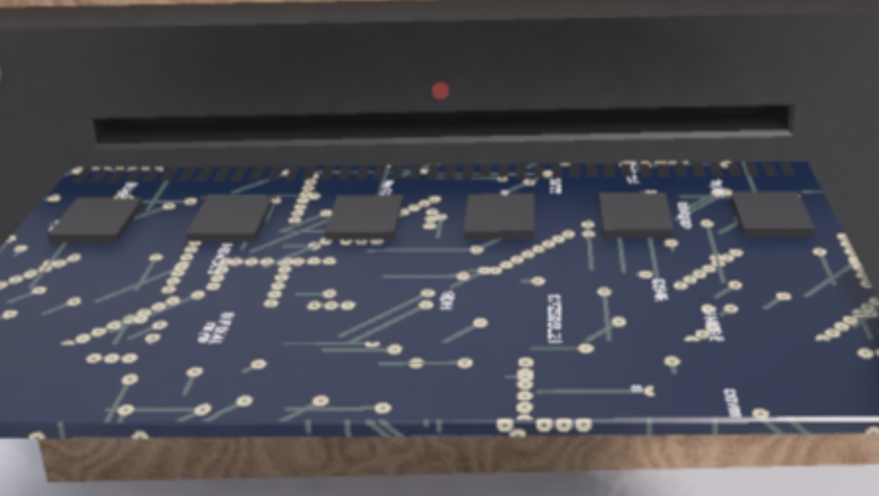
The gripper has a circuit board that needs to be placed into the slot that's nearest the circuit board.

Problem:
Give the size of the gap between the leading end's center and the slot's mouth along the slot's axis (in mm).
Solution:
11.5 mm

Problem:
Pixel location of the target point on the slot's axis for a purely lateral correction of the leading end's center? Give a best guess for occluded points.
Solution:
[437, 169]

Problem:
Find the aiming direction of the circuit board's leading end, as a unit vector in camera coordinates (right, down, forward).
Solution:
[0.01, -0.37, 0.93]

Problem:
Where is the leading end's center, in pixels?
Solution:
[437, 170]

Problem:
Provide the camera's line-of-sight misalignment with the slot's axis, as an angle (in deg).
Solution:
25°

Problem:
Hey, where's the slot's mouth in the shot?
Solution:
[442, 127]

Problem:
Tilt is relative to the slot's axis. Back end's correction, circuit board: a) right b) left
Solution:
a

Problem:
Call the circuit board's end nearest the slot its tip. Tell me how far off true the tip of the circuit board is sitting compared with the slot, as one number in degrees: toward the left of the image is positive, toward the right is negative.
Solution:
-2°

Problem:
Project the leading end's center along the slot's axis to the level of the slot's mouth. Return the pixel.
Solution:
[443, 127]

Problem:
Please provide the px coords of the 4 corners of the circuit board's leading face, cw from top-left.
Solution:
[88, 167], [789, 160], [788, 173], [91, 179]

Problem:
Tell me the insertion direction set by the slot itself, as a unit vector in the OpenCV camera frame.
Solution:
[-0.01, -0.41, 0.91]

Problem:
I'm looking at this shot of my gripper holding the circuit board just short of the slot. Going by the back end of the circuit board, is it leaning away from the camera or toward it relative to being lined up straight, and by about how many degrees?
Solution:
Toward the camera, 2°

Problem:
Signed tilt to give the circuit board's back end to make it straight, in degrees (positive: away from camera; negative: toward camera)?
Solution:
+2°

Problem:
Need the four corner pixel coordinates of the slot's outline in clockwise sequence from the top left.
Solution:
[94, 121], [787, 108], [785, 132], [99, 145]

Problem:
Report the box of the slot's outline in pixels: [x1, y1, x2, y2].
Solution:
[94, 108, 787, 145]

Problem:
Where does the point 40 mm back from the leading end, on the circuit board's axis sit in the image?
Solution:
[398, 374]

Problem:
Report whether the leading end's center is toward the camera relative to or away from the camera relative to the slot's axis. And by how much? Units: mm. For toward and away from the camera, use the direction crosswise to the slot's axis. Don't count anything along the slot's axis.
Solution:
Away, 0.1 mm
